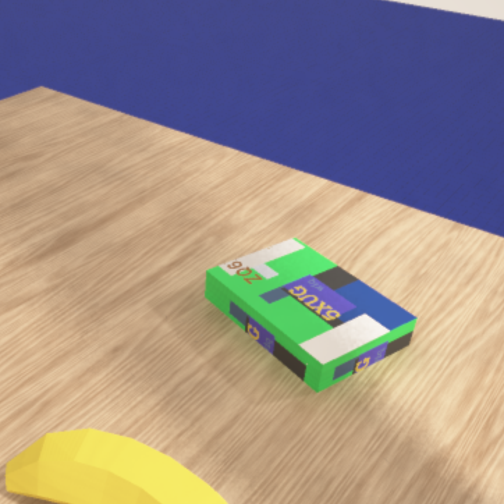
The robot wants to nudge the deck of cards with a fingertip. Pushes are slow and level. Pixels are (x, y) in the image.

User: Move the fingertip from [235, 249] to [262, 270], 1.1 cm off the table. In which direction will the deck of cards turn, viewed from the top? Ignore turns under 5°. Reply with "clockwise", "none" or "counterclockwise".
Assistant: none
